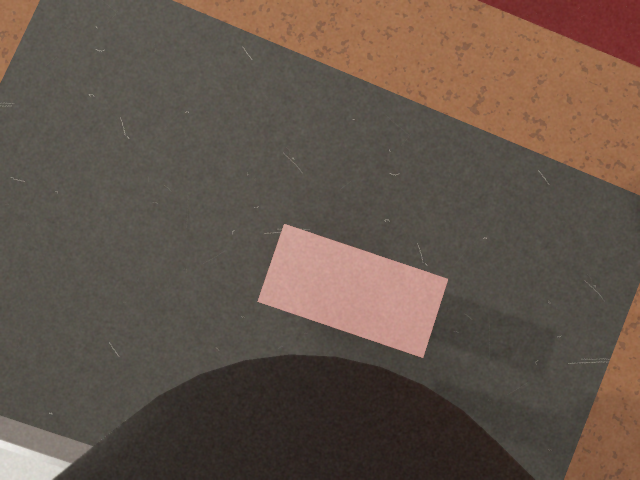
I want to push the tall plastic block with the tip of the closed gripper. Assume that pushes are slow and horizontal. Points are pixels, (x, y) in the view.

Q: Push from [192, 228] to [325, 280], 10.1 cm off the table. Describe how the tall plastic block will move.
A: It starts to tip over.
